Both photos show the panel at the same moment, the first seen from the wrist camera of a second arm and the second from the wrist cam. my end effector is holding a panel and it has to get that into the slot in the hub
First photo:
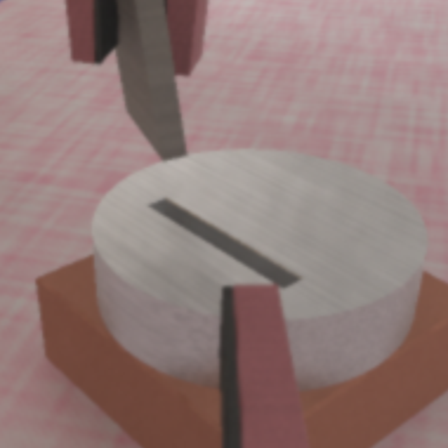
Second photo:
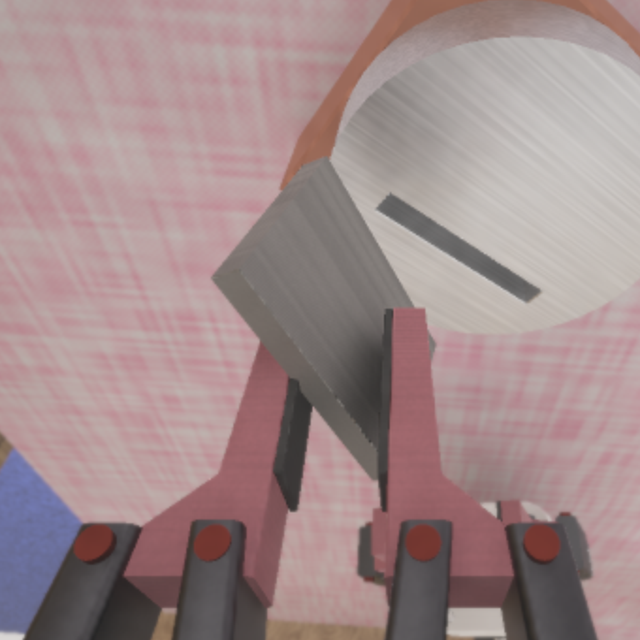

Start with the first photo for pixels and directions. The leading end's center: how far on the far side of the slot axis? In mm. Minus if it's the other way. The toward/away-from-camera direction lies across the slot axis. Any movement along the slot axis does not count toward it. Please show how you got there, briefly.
The first photo: leading end at (153, 132), slot at (218, 238)
The second photo: leading end at (376, 262), slot at (463, 253)
Let g be the gap along the axis, d the offset away from the first photo's camera, and s the offset to the right in the first photo
s ≈ -16.2 mm
In the first photo it looks 26.5 mm out along the axis: 0.85 g + 0.52 d + 0.03 s = 26.5
In the second photo it looks 1.4 mm out along the axis: 0.65 g - 0.75 d - 0.12 s = 1.4
Solving: g = 20.5 mm, d = 18.5 mm
=> +18.5
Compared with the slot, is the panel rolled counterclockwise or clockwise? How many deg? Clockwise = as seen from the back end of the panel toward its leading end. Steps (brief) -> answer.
Across its leading end, its midline runs from (142, 134) to (164, 129)
Matched to the slot, that would run from (144, 135) to (162, 128)
So it's rolled about 26° clockwise
=> clockwise, 26°
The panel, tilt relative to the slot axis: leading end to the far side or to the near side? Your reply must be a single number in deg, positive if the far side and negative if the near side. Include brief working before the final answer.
If it were straight, the panel would be seen about 66° from end-on
It's seen about 74° from end-on
Its back end leans 74 - 66 = 8° to the far side, so its leading end points to the near side
=> -8
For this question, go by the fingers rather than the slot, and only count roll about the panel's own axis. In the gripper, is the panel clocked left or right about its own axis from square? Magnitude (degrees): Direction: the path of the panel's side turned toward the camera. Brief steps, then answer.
Across its leading end, its midline runs from (142, 134) to (164, 129)
Square in the fingers, that would run from (142, 132) to (164, 131)
So it's rolled about 26° right
=> right, 26°
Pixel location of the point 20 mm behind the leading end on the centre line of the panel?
(139, 52)
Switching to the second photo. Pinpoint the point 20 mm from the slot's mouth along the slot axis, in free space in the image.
(464, 309)
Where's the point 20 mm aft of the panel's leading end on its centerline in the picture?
(347, 324)
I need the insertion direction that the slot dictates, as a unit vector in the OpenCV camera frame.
[0.05, -0.71, 0.70]
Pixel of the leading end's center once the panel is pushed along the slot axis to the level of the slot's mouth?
(384, 206)
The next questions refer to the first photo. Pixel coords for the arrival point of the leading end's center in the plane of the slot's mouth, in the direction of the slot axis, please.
(155, 202)
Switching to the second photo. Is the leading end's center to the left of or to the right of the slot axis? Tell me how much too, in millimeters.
left, 20.3 mm
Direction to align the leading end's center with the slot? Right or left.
right
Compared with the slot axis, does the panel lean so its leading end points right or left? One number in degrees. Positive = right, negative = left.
+10
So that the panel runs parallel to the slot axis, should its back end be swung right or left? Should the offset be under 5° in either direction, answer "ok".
right
